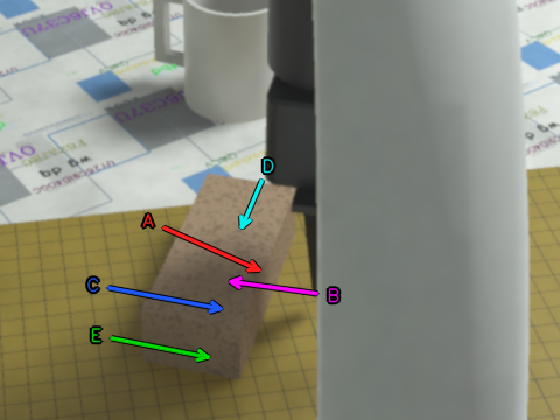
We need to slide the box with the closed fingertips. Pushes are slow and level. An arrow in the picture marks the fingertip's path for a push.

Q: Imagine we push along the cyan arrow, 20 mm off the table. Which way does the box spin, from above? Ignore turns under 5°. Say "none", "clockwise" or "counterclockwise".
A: none
